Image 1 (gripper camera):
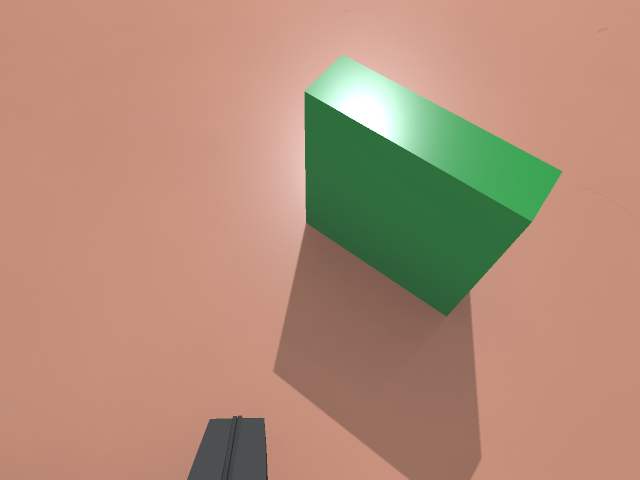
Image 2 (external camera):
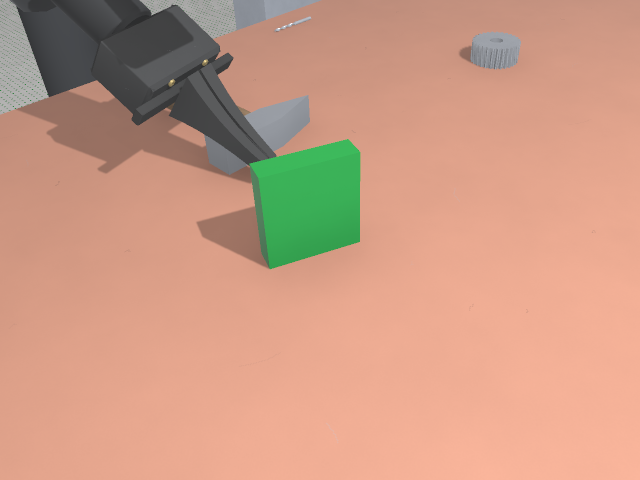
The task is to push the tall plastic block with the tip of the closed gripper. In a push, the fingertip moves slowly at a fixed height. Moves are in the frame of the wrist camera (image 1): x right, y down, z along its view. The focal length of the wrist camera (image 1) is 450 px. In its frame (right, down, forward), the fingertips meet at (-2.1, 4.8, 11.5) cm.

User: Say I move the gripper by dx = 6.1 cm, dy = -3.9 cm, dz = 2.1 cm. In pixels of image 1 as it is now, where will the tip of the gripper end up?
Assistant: (453, 270)

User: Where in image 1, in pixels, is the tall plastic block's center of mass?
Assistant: (401, 203)

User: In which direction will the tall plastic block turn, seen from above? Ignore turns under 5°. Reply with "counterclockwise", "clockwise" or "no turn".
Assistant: counterclockwise
